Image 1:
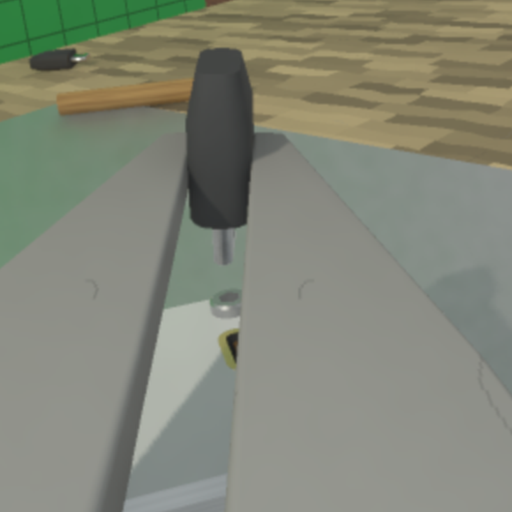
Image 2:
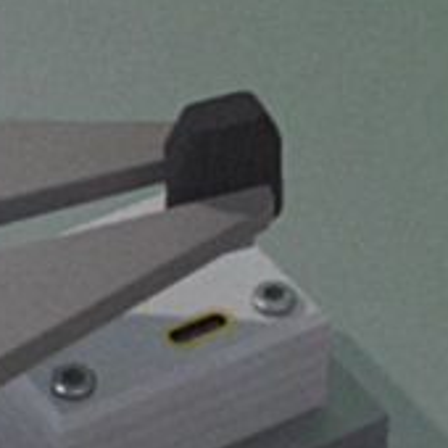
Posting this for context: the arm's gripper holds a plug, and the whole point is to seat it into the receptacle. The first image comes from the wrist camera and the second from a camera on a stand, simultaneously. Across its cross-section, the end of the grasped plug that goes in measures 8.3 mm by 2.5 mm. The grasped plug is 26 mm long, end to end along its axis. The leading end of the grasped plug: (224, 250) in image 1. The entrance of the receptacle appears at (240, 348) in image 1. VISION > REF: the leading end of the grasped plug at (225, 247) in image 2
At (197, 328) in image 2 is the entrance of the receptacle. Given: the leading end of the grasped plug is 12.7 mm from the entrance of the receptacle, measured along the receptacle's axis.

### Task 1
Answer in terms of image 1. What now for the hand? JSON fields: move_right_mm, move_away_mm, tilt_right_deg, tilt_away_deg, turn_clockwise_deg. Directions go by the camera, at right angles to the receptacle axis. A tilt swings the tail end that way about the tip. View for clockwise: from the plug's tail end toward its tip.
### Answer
{"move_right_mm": 0.3, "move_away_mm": -3.6, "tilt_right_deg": -5, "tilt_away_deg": 6, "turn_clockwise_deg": -15}

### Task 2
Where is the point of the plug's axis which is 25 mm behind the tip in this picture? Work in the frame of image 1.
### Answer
(219, 69)

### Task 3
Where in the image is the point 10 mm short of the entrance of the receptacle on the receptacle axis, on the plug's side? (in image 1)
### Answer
(231, 280)

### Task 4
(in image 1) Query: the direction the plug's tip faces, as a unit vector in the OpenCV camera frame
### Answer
[0.00, 0.92, 0.40]

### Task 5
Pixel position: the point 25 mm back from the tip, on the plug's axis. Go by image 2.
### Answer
(222, 117)

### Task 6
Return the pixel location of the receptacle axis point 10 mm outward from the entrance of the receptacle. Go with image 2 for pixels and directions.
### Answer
(200, 272)

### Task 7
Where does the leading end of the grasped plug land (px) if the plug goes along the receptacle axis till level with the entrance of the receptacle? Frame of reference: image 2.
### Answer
(221, 319)

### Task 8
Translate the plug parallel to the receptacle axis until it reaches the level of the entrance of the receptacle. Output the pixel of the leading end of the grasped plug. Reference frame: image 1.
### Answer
(236, 335)

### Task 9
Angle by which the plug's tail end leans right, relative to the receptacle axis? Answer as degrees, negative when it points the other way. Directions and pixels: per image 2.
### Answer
-3.1

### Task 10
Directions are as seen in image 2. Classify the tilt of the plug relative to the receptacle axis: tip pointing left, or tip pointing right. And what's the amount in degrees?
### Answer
Right, 3.1°
